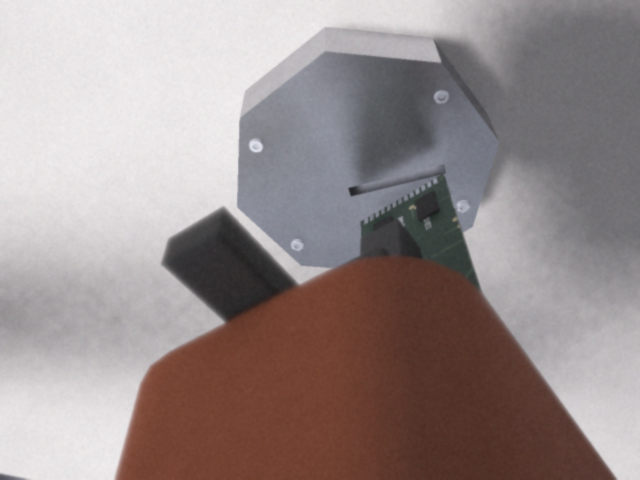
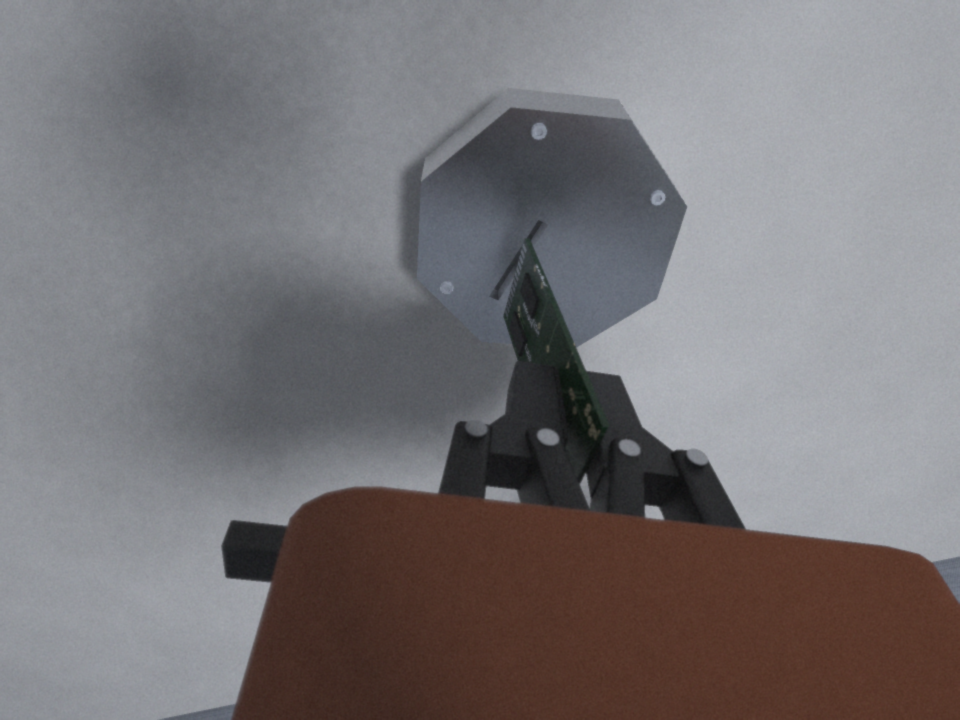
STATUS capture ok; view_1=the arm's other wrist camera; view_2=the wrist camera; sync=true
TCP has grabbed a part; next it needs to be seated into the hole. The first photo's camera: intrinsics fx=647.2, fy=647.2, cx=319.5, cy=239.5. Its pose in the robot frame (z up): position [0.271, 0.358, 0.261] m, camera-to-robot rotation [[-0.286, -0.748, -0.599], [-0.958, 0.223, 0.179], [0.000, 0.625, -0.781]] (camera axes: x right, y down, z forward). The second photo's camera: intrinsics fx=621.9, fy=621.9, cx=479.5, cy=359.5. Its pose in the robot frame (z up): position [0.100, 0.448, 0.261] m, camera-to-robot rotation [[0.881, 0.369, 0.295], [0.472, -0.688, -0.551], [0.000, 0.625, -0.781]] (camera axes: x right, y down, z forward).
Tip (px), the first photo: x=402, y=199
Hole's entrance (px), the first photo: x=396, y=180
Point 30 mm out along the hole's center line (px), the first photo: x=406, y=240
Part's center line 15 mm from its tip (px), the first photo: x=405, y=220
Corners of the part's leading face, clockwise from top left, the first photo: x=360, y=220, x=442, y=173, x=445, y=177, x=363, y=224
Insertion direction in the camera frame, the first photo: [0.00, -0.63, 0.78]
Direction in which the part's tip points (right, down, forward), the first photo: [0.05, -0.45, 0.89]
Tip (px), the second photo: x=515, y=278
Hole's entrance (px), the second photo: x=517, y=262
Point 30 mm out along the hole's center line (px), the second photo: x=522, y=316
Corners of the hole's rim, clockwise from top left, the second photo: x=538, y=219, x=548, y=224, x=498, y=300, x=488, y=296
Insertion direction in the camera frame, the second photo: [0.00, -0.62, 0.78]
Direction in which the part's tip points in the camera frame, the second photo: [-0.18, -0.69, 0.70]
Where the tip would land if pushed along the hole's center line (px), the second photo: x=514, y=262
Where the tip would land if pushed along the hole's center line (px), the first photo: x=399, y=182
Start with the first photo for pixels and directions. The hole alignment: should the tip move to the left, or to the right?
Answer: Left
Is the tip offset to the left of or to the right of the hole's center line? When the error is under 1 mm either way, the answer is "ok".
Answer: ok
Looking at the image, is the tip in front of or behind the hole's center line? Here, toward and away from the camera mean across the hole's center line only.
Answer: Behind
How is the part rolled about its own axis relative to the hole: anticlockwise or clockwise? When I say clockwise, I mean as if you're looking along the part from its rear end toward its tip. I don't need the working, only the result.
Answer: Anticlockwise
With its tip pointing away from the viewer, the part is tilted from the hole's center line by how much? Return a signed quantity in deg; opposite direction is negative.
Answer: +12.0
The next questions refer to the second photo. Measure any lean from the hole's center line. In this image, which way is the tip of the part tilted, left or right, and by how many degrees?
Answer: Left, 9.7 degrees
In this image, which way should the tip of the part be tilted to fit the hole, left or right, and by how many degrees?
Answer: Right, 9.7 degrees
